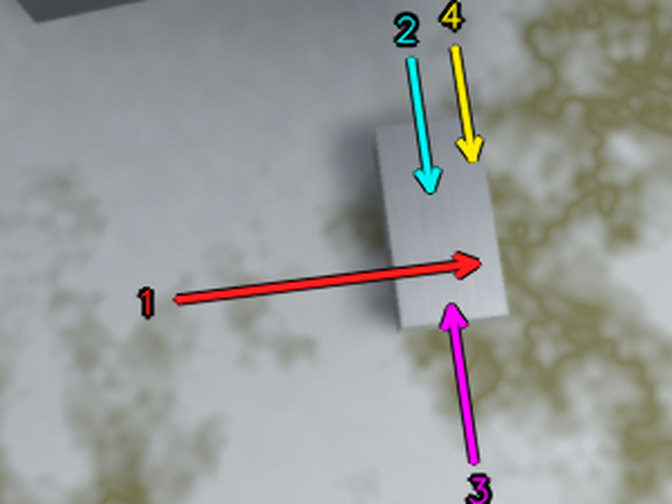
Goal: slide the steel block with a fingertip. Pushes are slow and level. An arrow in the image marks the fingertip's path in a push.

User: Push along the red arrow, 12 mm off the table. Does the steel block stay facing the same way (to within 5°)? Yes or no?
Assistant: No

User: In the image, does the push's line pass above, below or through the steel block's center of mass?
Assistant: Below it

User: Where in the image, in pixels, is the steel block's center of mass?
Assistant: (435, 226)

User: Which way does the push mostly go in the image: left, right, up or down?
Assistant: right

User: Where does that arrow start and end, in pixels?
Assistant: From (178, 299) to (475, 263)
